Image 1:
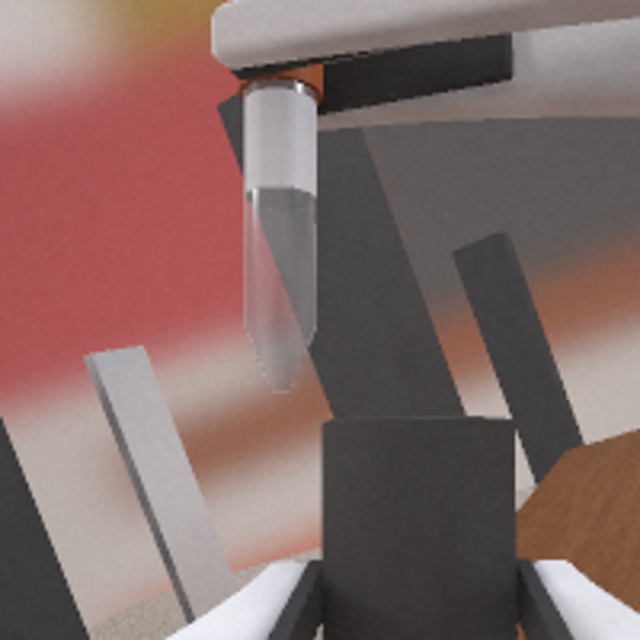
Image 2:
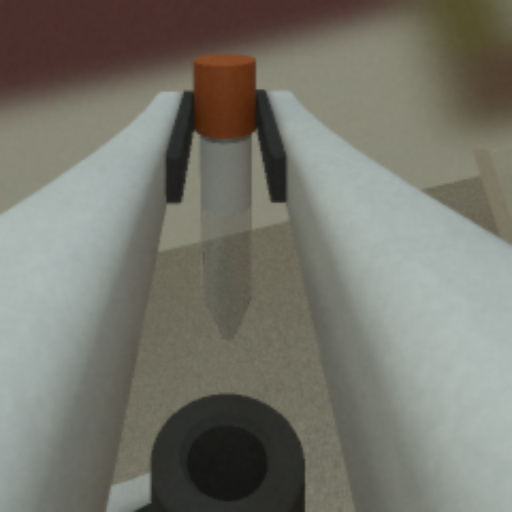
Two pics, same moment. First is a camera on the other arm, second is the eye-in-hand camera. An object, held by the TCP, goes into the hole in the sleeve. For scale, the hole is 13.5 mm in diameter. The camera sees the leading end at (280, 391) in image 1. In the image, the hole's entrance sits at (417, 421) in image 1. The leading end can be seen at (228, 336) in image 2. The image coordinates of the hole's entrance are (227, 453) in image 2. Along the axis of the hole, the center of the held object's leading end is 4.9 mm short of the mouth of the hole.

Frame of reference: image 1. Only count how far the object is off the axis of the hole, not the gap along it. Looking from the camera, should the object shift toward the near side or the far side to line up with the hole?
Near side
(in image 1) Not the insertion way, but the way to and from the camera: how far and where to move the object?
9.7 mm closer to the camera
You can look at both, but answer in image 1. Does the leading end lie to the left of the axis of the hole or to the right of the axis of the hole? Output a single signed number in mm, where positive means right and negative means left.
-19.0
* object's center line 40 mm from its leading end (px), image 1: (280, 119)
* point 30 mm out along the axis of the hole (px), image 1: (415, 200)
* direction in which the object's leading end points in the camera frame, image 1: [0.01, 1.00, -0.06]
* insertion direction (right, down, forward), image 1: [0.01, 1.00, -0.06]
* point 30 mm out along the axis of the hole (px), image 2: (224, 281)
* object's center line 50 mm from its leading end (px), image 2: (224, 96)
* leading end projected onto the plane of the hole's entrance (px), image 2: (228, 358)
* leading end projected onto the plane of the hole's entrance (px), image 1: (280, 425)
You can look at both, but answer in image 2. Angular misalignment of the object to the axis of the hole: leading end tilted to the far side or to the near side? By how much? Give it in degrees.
0°
